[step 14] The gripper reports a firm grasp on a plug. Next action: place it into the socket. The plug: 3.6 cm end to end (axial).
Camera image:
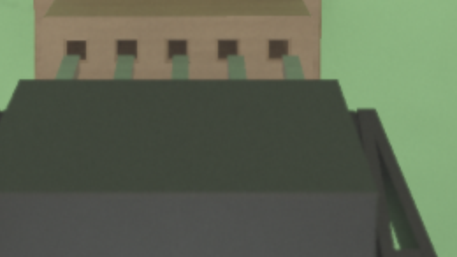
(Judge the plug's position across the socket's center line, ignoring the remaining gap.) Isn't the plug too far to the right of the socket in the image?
Yes

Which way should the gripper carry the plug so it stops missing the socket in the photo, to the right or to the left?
It should carry it to the left.

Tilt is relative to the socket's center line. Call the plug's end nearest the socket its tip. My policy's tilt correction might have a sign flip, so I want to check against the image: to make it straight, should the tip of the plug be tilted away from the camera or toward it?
The tip should be tilted away from the camera.

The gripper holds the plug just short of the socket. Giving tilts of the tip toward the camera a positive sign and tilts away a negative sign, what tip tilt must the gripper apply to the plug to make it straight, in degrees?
-7°

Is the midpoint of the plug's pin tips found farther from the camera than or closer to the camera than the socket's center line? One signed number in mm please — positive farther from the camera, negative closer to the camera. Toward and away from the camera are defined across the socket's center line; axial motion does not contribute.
-1

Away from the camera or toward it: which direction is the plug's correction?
Away from the camera.
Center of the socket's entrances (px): [177, 50]
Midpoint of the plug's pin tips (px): [181, 63]
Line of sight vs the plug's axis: 27°
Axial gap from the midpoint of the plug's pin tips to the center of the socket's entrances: 9 mm
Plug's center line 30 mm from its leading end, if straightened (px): [177, 164]
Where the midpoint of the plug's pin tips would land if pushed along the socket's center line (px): [181, 42]
